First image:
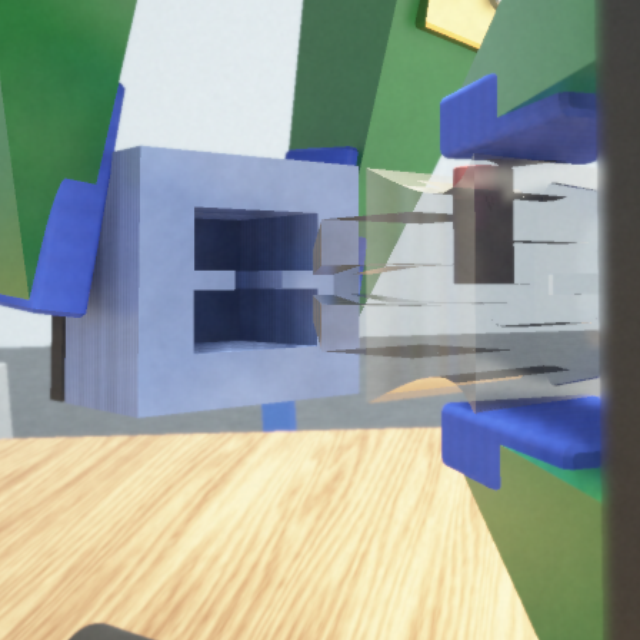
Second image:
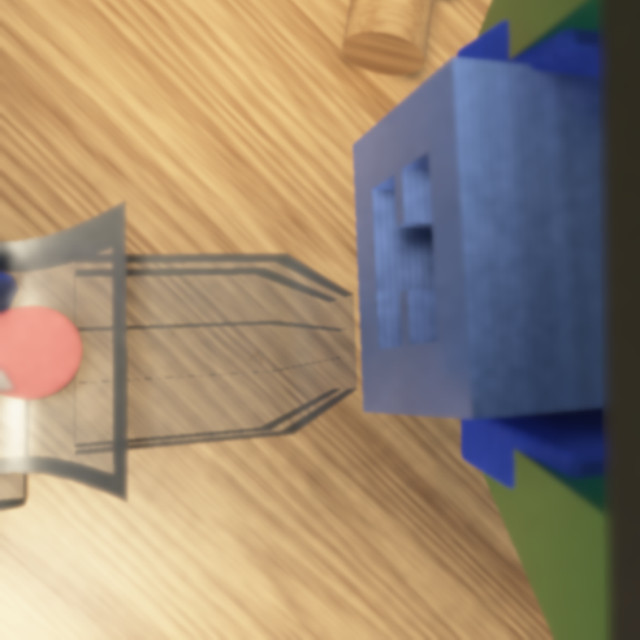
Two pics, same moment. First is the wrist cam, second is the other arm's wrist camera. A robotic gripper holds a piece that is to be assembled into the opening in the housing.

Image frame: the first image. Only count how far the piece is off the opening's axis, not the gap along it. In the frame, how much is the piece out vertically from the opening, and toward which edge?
1 mm, toward the bottom edge
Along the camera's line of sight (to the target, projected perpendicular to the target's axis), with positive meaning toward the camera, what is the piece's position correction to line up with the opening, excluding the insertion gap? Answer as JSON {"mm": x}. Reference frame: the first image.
{"mm": 7}
